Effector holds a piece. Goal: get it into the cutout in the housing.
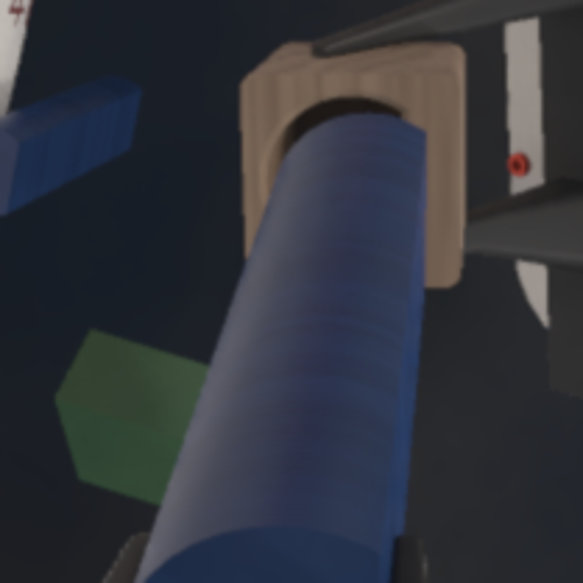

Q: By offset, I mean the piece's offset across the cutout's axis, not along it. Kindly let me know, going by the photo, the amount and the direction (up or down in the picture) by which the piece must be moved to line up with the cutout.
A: Down, 3.1 mm
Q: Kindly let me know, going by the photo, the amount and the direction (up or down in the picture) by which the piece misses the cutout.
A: Up, 3.1 mm
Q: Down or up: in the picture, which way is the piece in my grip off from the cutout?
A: up
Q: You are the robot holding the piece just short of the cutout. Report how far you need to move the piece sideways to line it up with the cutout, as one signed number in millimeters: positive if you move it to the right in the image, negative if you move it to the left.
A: -4.9 mm
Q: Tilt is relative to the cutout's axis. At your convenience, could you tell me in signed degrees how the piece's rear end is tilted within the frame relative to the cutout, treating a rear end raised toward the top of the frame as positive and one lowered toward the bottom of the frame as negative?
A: -10°
